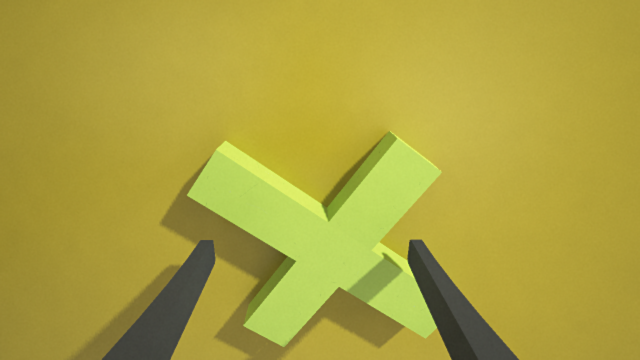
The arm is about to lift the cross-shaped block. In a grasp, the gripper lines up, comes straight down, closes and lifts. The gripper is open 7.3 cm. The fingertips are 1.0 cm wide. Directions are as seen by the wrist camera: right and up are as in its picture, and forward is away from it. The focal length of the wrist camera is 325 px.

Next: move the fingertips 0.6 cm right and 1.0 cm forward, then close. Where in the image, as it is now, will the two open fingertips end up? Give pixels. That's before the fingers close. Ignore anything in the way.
[237, 245] and [417, 244]

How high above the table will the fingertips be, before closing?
0.5 cm

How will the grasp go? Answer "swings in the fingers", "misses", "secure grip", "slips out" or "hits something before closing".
secure grip
